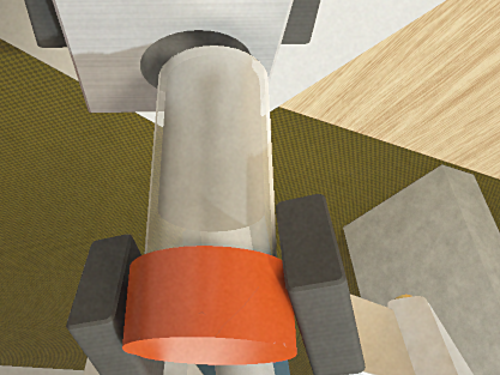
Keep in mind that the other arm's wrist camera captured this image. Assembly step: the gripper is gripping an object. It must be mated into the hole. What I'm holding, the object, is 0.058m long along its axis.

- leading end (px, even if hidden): (212, 79)
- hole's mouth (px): (196, 66)
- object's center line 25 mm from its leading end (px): (211, 179)
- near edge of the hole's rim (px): (193, 30)
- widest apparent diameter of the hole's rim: 112 px
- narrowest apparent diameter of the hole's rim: 66 px
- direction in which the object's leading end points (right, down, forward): [0.04, -0.88, 0.47]
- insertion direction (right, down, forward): [-0.02, -0.91, 0.41]
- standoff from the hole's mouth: 4 mm
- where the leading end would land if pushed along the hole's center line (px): (212, 64)

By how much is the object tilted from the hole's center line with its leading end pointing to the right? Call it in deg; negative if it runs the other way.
3

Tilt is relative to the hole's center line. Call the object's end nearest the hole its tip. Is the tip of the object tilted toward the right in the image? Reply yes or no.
yes

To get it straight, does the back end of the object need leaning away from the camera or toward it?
Away from the camera

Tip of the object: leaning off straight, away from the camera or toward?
Away
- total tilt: 6°
